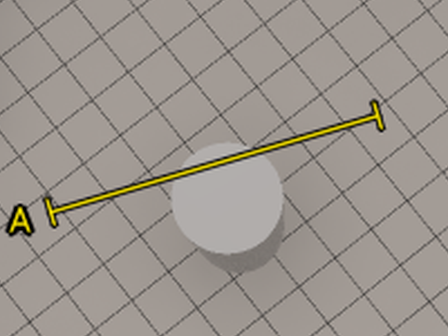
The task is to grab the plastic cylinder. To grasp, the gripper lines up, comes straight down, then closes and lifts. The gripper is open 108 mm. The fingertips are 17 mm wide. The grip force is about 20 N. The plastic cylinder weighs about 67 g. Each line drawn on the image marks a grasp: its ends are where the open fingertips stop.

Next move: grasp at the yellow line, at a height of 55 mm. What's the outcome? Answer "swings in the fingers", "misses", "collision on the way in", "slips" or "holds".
holds
